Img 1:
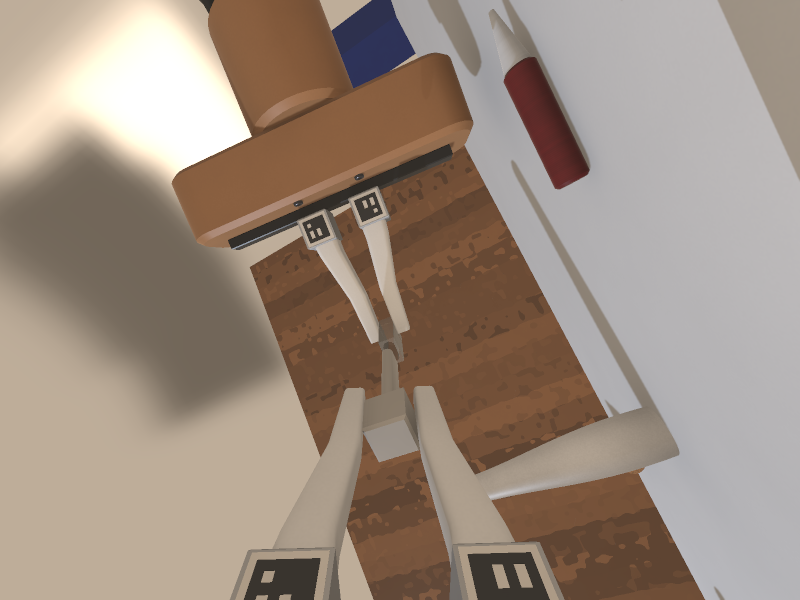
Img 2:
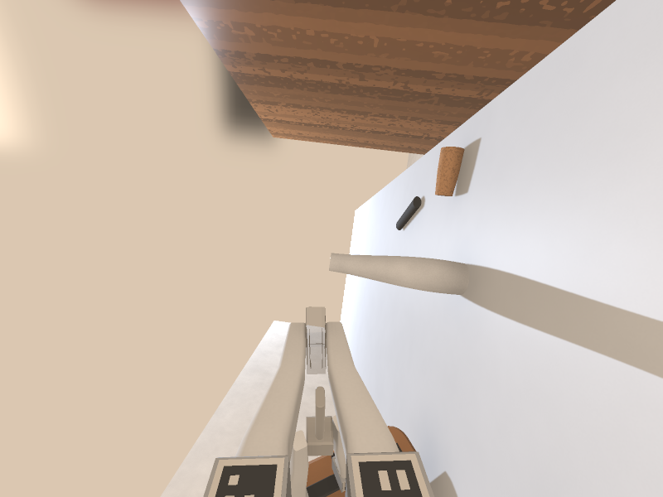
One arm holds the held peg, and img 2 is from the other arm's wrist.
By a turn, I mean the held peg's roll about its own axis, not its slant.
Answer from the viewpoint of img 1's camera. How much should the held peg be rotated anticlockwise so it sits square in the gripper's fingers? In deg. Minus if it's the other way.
-20
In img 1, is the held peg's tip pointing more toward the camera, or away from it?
away
